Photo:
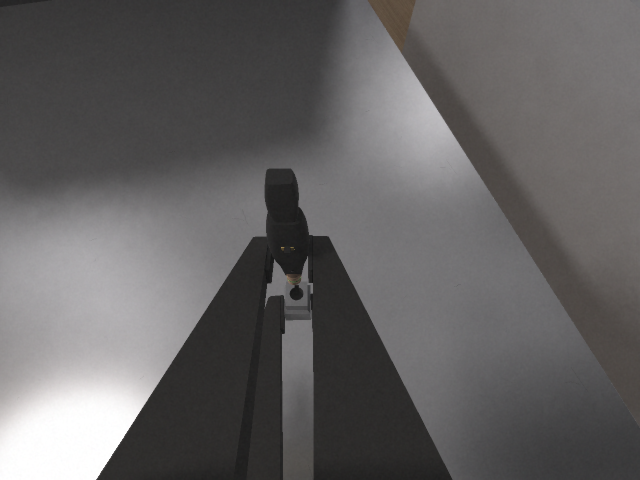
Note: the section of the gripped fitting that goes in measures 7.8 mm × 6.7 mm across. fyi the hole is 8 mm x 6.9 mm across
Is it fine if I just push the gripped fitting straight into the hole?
Yes. It's lined up and straight, so push it straight in.
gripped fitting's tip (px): (294, 278)
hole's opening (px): (296, 293)
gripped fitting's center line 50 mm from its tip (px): (286, 225)
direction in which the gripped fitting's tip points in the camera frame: [0.00, 0.46, 0.89]
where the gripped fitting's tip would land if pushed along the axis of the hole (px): (296, 293)
